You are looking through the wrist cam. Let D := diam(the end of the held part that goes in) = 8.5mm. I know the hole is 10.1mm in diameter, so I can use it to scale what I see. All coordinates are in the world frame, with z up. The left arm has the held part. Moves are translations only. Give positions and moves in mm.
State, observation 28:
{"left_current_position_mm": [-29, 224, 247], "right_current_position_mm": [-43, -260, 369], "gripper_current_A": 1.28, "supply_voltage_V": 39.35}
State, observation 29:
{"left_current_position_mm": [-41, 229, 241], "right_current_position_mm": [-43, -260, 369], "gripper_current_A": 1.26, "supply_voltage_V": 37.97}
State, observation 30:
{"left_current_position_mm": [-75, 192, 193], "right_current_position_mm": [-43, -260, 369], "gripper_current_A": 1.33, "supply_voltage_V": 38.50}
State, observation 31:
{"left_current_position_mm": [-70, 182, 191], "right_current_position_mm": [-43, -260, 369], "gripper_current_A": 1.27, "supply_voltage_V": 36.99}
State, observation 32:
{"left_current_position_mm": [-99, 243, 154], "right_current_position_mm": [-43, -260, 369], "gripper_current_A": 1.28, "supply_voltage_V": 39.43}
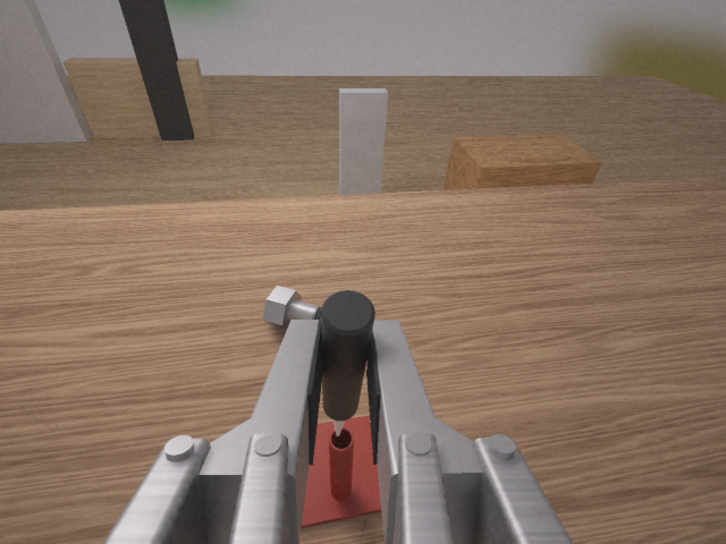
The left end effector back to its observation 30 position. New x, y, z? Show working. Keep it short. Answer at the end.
Now at [-99, 243, 154]
Move by [24, -51, 39]
x: -99 + 24 = -75
y: 243 - 51 = 192
z: 154 + 39 = 193
So: [-75, 192, 193]
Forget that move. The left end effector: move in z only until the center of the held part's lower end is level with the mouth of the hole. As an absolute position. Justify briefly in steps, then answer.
Now at [-99, 243, 154]
Move by [0, 0, -3]
x: -99 + 0 = -99
y: 243 + 0 = 243
z: 154 - 3 = 151
So: [-99, 243, 151]
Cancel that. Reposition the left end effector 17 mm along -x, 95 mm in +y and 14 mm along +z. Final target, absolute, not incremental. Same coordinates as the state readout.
[-116, 338, 168]
